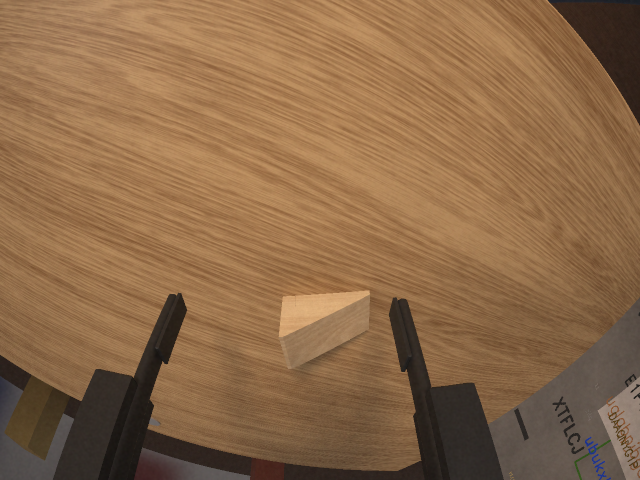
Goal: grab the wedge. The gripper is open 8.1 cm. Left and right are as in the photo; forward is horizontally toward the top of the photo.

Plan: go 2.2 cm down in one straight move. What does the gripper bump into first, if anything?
Nothing
